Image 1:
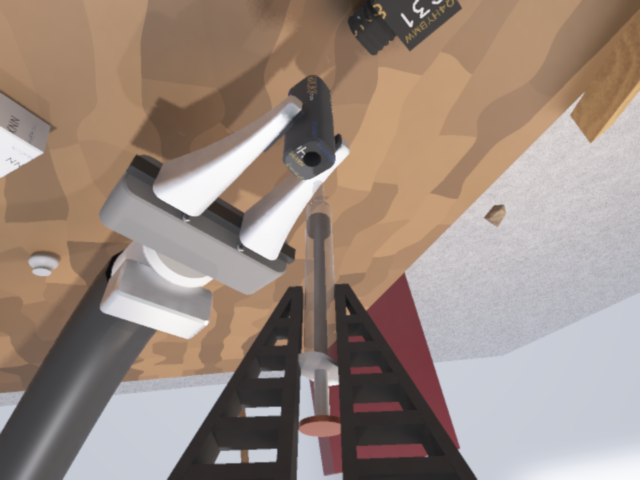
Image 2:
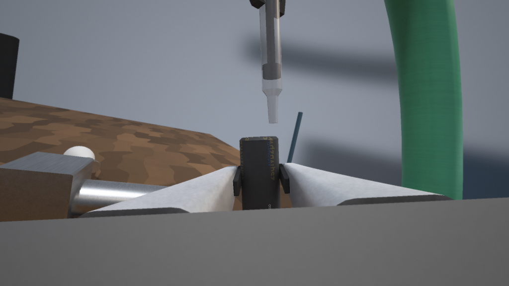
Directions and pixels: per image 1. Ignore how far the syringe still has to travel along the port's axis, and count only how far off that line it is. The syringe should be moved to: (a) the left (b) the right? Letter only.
a
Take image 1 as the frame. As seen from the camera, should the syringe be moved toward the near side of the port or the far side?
near
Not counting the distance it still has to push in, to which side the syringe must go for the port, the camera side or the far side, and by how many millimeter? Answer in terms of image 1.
To the camera side, 8 mm.
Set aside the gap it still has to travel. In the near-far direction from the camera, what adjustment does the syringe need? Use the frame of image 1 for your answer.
Move it nearer the camera.
